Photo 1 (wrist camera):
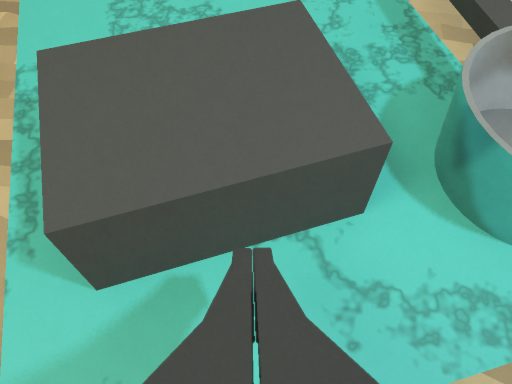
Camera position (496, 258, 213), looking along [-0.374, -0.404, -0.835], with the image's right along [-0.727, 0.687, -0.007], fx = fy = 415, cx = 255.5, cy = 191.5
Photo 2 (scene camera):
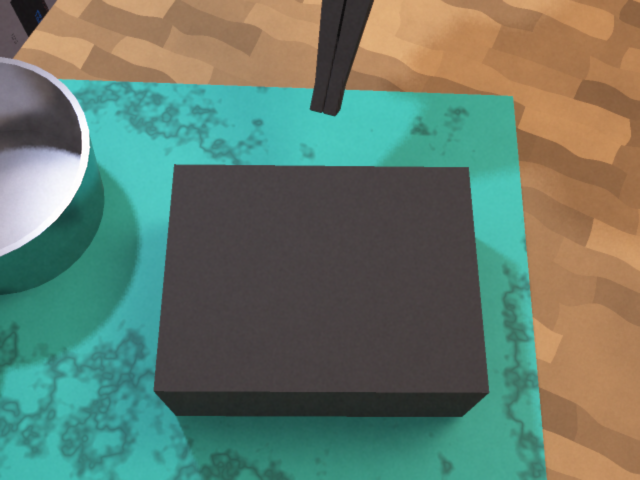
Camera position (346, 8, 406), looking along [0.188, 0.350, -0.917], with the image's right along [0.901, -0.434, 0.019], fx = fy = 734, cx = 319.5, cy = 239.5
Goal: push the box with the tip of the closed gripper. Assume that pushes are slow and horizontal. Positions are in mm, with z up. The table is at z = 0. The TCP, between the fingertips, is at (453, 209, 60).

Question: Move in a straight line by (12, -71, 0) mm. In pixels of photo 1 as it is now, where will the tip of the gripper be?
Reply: (127, 178)

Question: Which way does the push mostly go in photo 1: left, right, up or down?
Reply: left

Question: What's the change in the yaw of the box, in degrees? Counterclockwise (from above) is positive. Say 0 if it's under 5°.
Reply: -17

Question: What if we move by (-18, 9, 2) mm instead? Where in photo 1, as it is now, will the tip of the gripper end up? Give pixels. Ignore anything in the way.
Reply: (300, 252)

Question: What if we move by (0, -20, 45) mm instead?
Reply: (208, 169)

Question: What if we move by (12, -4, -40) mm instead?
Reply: (228, 312)

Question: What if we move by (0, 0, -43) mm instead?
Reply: (254, 303)

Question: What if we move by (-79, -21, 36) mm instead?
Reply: (355, 76)

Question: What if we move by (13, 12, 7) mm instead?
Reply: (249, 307)

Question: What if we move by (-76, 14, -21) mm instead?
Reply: (386, 204)

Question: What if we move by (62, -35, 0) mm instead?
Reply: (65, 311)
